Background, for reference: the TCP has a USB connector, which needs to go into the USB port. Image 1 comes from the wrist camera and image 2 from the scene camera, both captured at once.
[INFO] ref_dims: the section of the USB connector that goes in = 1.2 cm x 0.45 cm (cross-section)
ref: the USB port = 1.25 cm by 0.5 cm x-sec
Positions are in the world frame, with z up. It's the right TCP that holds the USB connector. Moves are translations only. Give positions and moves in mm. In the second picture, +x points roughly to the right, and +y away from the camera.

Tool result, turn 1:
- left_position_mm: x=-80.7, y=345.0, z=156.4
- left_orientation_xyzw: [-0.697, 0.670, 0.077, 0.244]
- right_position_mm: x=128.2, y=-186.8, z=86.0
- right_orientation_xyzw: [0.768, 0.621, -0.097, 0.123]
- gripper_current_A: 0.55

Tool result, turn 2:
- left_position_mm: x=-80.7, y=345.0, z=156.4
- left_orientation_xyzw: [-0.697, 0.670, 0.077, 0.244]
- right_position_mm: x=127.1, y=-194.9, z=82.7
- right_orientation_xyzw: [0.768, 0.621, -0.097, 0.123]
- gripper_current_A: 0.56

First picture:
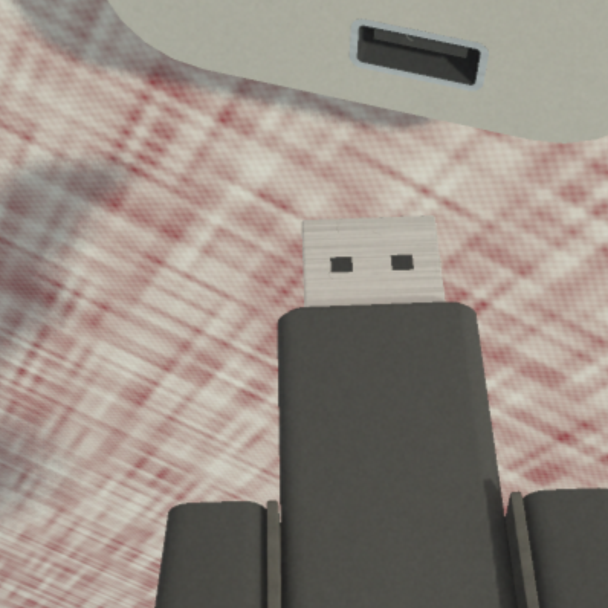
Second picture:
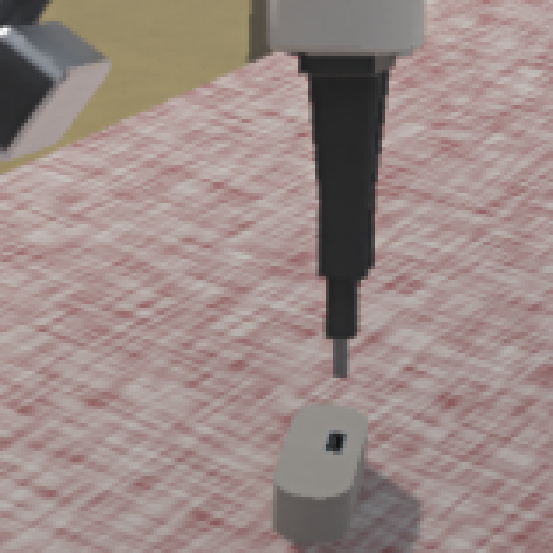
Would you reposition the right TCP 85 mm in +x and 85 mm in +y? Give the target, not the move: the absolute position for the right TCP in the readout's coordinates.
x=212.1, y=-109.9, z=82.7
